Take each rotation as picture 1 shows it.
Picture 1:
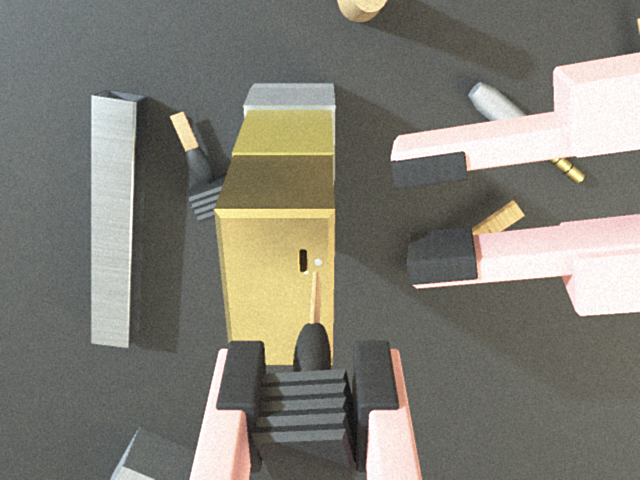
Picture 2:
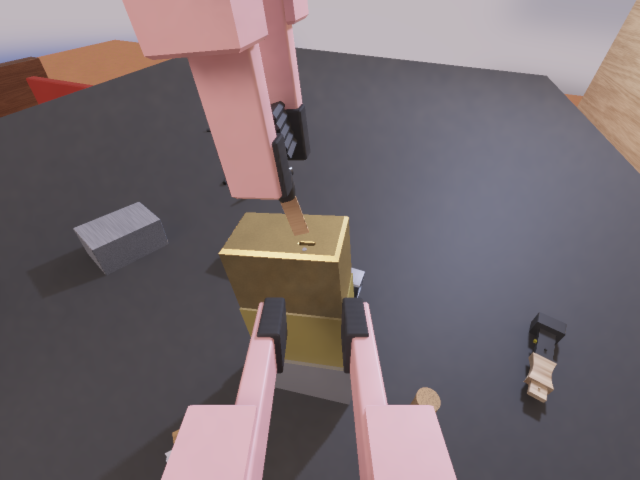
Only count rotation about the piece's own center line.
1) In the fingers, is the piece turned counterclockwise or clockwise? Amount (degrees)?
10 degrees counterclockwise

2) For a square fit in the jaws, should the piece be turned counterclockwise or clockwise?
Clockwise
